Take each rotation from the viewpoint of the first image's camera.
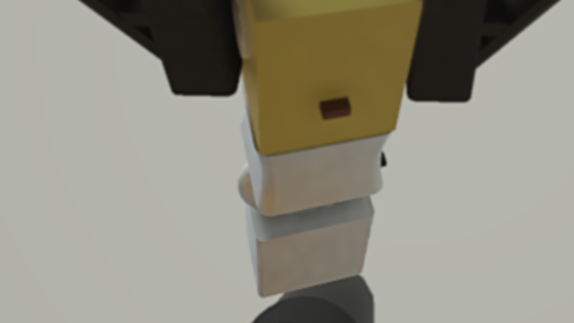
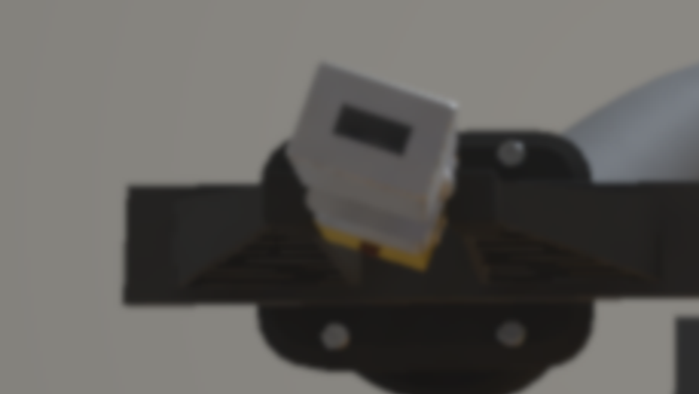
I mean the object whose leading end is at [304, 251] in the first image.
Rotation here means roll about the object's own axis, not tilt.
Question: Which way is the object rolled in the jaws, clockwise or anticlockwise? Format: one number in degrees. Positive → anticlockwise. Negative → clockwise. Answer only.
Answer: 18

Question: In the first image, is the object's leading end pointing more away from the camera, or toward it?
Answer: away

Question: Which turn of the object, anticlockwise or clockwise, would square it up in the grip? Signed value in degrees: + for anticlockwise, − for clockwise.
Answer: -18
